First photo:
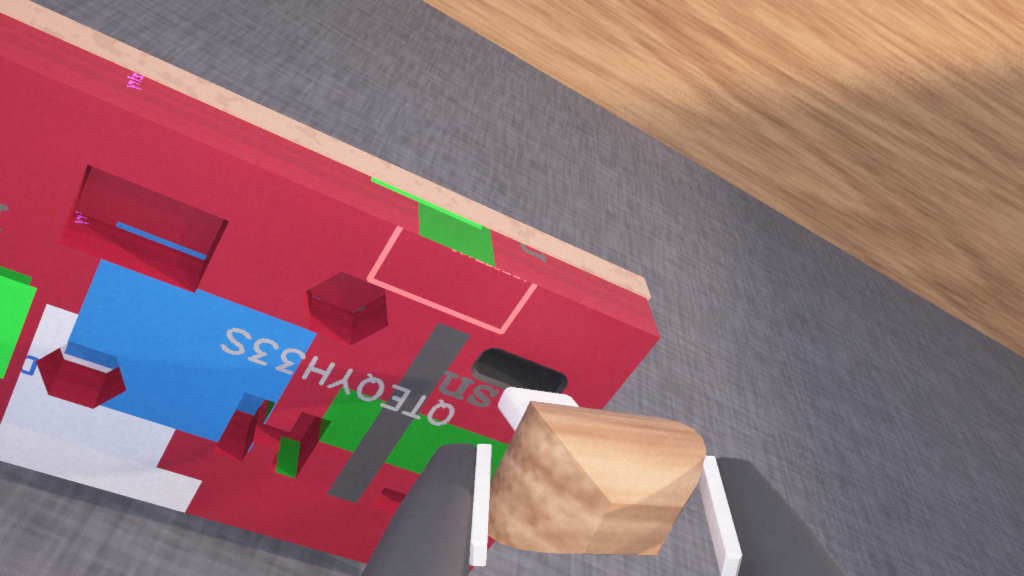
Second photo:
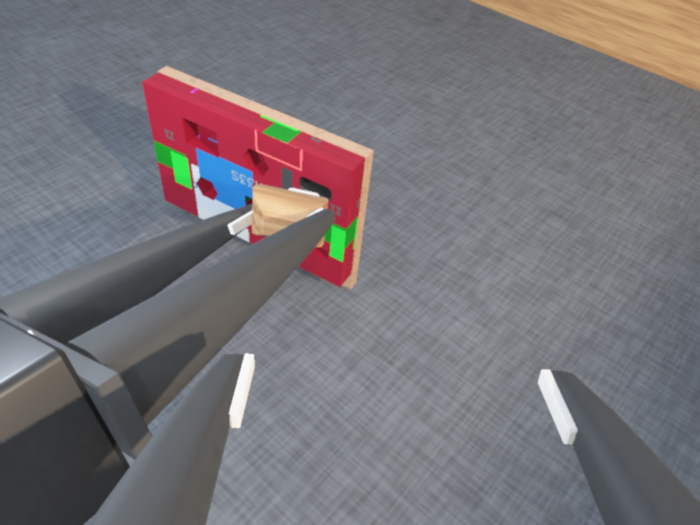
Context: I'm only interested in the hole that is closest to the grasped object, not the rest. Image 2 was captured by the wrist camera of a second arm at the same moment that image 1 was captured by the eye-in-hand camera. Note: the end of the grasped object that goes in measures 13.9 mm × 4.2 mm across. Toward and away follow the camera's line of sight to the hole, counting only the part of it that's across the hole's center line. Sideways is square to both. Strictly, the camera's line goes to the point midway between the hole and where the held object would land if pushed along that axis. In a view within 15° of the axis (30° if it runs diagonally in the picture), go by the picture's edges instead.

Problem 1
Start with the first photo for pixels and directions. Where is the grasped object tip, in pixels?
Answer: (534,401)
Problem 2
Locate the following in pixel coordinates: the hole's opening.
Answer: (519,376)
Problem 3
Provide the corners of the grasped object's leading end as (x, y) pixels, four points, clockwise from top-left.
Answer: (506,386), (570,395), (560,414), (496,406)
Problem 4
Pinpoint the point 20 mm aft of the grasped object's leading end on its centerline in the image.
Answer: (593,477)
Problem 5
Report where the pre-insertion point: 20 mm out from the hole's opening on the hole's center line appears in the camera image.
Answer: (532,460)
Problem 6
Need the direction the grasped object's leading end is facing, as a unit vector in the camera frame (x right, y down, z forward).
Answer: [-0.43, -0.48, 0.77]
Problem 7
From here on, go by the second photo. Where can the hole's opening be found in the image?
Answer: (315,188)
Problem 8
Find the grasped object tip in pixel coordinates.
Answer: (303,194)
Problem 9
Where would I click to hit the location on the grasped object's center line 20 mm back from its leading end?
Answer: (289,215)
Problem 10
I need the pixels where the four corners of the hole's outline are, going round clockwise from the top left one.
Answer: (300,176), (330,190), (329,200), (300,187)
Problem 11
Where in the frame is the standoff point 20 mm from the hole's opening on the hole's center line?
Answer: (289,213)
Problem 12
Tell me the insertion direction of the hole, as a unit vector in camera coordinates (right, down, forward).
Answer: [0.50, -0.60, 0.62]
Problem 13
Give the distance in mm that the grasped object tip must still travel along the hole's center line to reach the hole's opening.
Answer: 9.2 mm
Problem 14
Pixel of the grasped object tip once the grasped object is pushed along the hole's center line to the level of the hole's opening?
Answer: (315,183)
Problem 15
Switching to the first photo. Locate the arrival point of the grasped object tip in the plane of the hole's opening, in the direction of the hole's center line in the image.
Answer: (528,364)
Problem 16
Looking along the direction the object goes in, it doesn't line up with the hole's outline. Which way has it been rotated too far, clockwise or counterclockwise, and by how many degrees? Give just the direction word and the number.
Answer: counterclockwise 3
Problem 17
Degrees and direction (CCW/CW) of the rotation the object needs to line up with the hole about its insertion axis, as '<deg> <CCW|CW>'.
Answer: 3 CW
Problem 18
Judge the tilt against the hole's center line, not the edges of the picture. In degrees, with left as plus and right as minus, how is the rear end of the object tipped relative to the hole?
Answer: -20°
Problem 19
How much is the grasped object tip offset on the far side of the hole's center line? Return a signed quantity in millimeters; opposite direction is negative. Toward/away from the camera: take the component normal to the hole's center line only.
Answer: -2.3
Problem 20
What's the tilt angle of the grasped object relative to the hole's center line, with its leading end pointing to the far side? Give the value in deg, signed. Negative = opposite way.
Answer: 1
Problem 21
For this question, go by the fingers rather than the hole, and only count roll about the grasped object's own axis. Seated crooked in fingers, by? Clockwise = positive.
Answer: +22°
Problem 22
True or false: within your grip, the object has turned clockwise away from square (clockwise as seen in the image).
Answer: True
